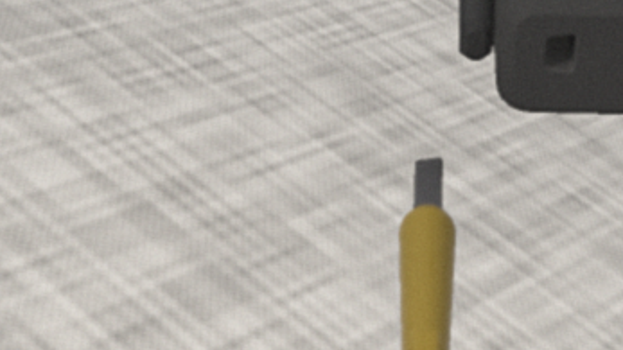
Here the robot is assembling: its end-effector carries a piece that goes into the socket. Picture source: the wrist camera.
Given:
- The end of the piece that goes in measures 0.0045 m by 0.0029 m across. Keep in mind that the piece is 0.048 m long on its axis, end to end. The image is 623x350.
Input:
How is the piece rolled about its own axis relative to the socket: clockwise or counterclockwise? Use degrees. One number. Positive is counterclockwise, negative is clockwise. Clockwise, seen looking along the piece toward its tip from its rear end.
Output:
0

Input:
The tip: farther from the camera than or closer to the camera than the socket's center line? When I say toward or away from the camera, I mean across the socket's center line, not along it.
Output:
closer

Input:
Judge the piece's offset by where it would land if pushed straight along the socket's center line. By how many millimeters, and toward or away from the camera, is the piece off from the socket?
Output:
1.3 mm toward the camera.
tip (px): (428, 173)
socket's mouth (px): (560, 53)
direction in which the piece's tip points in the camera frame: [-0.01, -0.66, 0.75]
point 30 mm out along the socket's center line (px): (577, 208)
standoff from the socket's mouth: 24.5 mm
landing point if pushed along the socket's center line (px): (430, 50)
